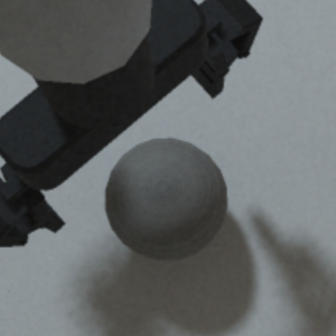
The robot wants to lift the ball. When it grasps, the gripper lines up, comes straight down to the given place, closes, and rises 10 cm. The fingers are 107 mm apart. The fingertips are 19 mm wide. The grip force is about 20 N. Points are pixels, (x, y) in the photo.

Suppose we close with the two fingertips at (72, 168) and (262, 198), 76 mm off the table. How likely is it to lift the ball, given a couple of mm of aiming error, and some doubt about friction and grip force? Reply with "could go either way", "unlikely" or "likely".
unlikely
